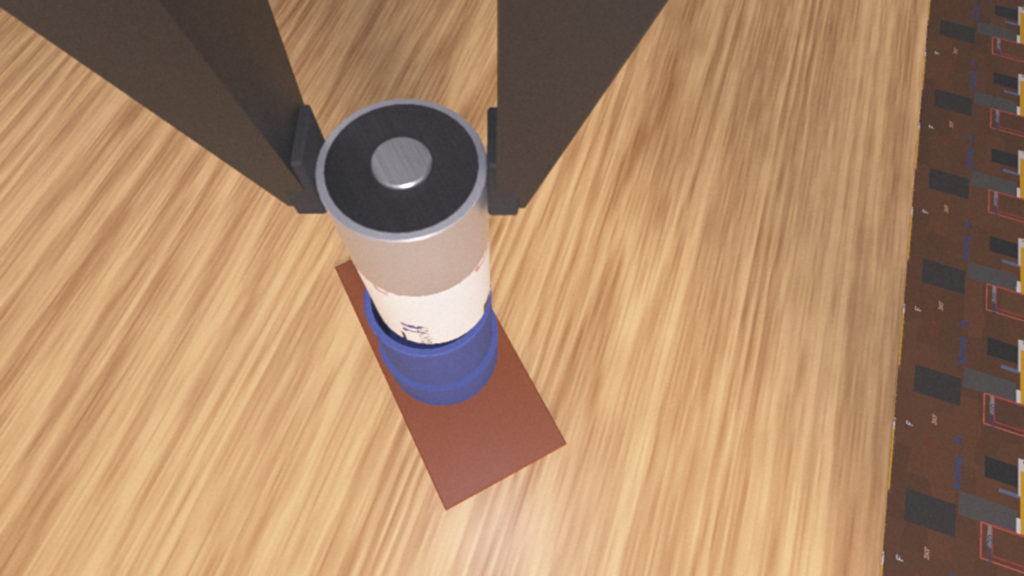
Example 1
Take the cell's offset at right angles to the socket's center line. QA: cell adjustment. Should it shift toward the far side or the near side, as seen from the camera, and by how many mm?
Far side, 0.6 mm
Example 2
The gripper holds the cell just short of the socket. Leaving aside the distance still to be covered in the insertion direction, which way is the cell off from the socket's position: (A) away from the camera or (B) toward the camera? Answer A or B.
B
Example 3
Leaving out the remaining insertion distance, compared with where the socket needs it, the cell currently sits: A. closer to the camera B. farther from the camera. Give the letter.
A
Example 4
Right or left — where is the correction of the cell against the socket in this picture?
Left
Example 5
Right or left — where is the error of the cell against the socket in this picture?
Right
